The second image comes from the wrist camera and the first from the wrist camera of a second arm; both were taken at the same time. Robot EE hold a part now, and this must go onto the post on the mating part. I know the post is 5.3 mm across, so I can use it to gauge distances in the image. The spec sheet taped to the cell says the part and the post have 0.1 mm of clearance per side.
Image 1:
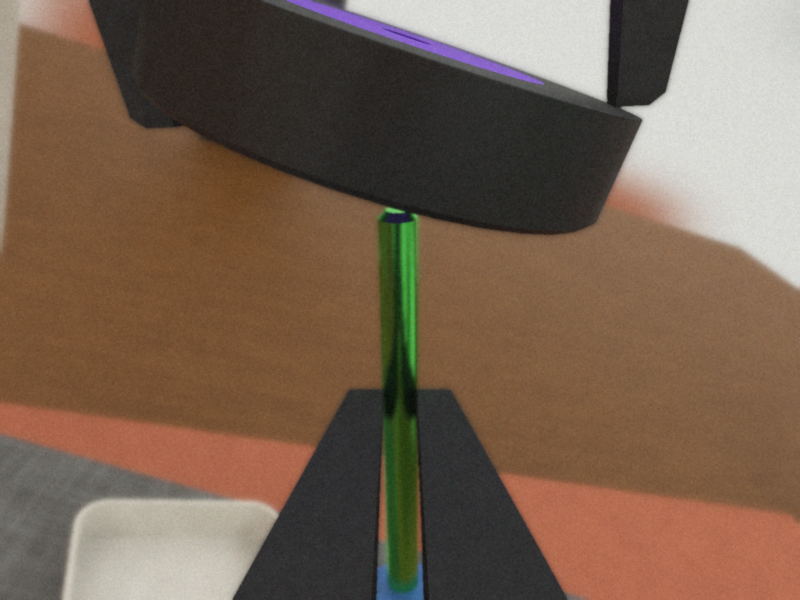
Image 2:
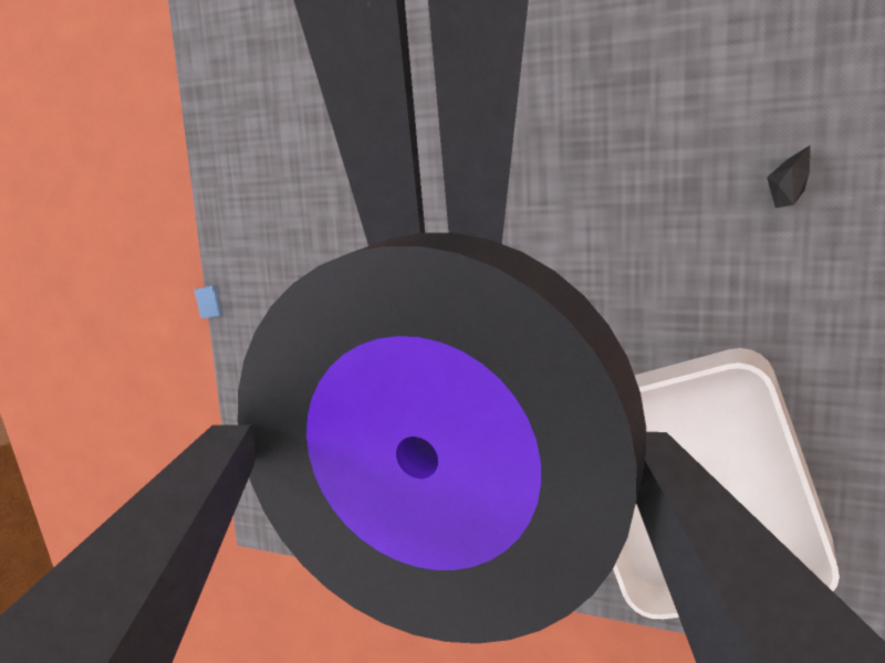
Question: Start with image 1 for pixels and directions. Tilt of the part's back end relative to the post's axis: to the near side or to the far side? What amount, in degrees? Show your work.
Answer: If it were straight, the part would be seen about 80° from end-on
It's seen about 79° from end-on
Its back end leans 80 - 79 = 1° to the near side, so its leading end points to the far side
=> 1° to the near side
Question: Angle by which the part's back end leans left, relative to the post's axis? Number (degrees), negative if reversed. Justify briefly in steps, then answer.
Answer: Leading end at [376, 140]
10 mm back along its center line: [403, 47]
If it were straight, that would be at [374, 43]
The difference has a component of 29.6 px right
At about 9.56 px/mm, that's 29.6 / 9.56 = 3.1 mm
Its back end leans asin(3.1 / 10) = 18° that way, so its leading end points left
=> -18
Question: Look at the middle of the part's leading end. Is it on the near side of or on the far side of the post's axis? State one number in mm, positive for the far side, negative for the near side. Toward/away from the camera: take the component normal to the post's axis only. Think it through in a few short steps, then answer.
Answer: Image 1: leading end at [376, 140], post at [397, 209]
Image 2: leading end at [449, 422], post at [442, 446]
Let g be the gap along the axis, d the offset away from image 1's camera, and s the offset to the right in image 1
s ≈ -2.3 mm
In image 1 it looks 7.6 mm out along the axis: 0.96 g + 0.27 d = 7.6
In image 2 it looks -3.3 mm out along the axis: 0.42 g + 0.89 d + 0.19 s = -3.3
Solving: g = 10.2 mm, d = -8.0 mm
=> -8.0
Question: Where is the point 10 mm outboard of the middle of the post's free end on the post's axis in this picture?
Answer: [396, 130]
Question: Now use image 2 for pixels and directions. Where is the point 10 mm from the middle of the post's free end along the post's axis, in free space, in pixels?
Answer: [438, 478]
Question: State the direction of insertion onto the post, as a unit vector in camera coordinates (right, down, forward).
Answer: [0.05, -0.27, 0.96]
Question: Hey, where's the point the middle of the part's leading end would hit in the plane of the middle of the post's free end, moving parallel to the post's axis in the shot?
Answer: [452, 394]
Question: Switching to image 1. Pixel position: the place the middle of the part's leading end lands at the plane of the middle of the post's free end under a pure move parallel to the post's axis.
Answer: [379, 228]
